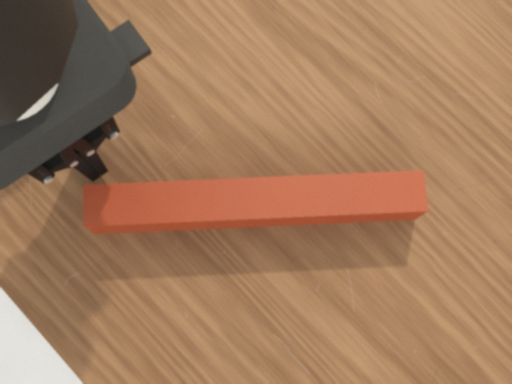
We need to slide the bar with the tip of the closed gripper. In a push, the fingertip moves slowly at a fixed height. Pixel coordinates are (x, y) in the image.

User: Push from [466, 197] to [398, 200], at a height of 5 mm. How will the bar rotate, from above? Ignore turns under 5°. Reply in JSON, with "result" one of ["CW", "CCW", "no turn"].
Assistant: {"result": "no turn"}

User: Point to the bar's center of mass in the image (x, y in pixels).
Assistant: [255, 203]
